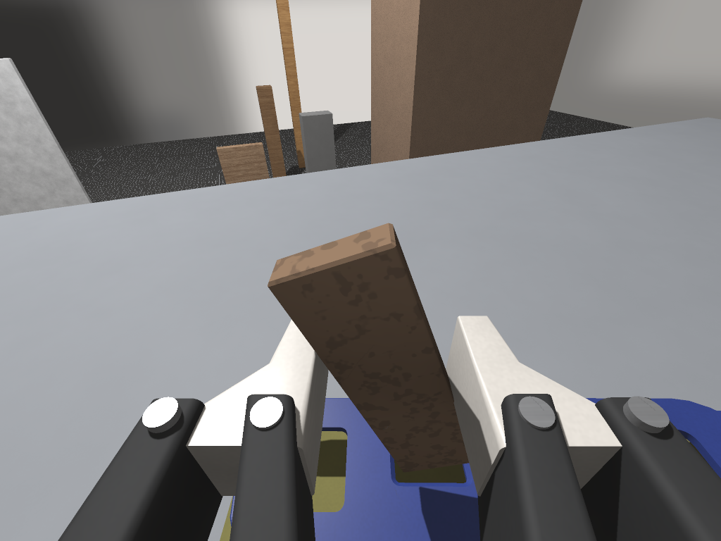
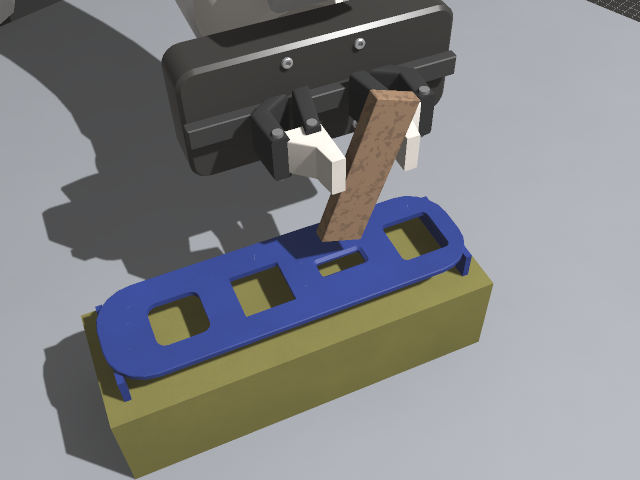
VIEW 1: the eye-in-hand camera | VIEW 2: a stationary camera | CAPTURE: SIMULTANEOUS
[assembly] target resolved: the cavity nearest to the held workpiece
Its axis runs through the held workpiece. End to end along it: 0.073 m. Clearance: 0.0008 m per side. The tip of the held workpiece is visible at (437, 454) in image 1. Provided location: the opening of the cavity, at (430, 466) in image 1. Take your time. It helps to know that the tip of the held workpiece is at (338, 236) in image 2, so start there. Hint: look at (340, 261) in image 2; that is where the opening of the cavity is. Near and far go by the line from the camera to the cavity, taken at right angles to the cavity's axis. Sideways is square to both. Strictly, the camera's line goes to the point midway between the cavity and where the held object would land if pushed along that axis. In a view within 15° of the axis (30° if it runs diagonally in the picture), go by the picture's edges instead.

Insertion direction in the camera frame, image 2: [0.02, 0.67, 0.74]

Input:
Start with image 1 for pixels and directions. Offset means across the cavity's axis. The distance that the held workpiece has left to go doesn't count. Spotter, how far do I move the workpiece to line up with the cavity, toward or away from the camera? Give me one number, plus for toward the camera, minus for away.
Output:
-3 mm

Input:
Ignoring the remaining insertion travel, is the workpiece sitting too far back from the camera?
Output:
No.
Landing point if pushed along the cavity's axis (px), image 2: (338, 256)
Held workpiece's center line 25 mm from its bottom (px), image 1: (413, 410)

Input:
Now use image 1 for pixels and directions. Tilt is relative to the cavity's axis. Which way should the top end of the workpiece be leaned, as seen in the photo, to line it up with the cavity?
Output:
Right

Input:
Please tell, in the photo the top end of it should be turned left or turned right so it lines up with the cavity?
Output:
right
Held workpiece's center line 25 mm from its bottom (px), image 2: (356, 192)
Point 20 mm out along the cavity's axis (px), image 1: (437, 434)

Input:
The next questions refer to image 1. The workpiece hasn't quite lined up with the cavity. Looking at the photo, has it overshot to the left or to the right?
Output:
It has overshot to the right.
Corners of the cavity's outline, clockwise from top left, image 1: (394, 451), (461, 452), (468, 481), (396, 480)
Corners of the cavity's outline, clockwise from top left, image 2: (315, 262), (358, 247), (366, 259), (322, 275)

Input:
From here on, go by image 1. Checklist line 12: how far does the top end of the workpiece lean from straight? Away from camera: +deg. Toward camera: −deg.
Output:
-9.2°

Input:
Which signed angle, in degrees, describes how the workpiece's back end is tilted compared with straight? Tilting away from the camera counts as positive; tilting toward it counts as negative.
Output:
-9.2°
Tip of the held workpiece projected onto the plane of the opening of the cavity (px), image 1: (431, 476)
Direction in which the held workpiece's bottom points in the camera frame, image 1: [0.36, 0.75, 0.56]
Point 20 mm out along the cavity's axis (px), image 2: (340, 231)

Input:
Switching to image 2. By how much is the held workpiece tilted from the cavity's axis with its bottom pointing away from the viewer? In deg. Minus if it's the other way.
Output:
-9.4

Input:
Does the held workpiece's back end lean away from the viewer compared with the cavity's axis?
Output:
Yes

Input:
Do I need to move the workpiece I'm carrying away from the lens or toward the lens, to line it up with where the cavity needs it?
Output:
I need to move it toward the lens.
